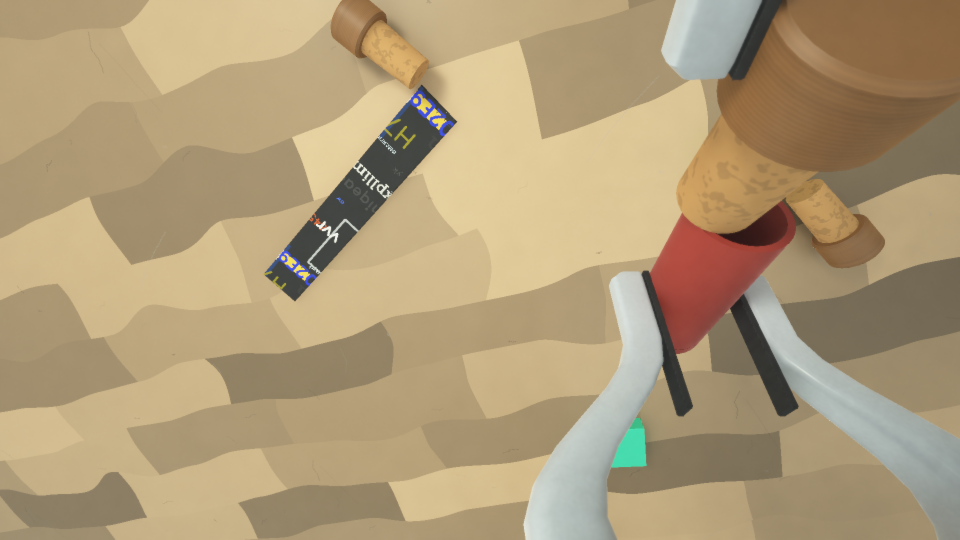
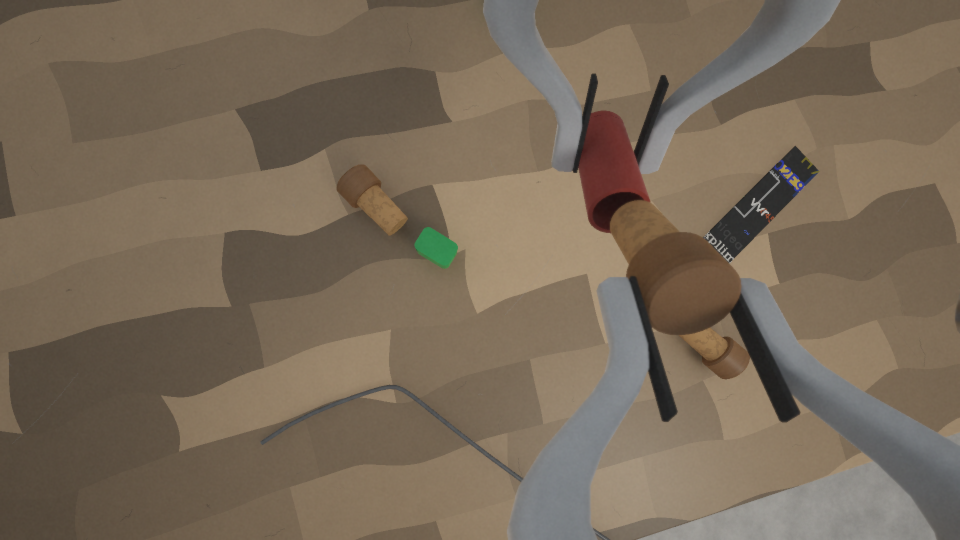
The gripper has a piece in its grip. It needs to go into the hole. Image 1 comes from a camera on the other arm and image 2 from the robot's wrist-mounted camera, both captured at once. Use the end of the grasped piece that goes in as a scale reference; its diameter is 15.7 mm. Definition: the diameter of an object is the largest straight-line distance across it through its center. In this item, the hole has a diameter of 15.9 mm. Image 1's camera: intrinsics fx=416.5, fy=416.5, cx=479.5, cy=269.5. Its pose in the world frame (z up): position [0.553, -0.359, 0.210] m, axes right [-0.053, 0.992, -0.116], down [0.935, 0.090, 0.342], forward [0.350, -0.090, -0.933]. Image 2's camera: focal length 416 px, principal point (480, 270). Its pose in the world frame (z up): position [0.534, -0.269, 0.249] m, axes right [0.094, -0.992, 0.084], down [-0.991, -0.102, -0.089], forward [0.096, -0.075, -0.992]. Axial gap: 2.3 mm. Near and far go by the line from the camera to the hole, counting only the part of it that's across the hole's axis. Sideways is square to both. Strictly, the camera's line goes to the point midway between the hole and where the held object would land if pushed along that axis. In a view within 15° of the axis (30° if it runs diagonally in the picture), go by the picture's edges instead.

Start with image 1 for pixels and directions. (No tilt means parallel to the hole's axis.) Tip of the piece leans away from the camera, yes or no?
Yes
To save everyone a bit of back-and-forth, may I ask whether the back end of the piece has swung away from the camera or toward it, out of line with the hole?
Toward
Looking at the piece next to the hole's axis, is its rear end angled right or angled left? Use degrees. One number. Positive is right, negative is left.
+7
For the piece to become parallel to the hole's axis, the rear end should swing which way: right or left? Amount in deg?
left, 7°
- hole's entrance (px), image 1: (741, 213)
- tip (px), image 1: (717, 197)
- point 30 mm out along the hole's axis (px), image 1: (854, 51)
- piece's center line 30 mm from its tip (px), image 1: (830, 72)
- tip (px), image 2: (634, 222)
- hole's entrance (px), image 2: (618, 211)
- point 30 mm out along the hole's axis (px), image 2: (639, 291)
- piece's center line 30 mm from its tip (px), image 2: (676, 279)
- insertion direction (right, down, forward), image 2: [0.03, -0.77, 0.63]
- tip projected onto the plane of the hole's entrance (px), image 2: (632, 217)
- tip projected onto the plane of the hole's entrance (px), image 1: (712, 206)
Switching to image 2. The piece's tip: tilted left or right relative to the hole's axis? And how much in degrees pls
left, 11°
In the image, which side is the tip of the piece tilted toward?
Left
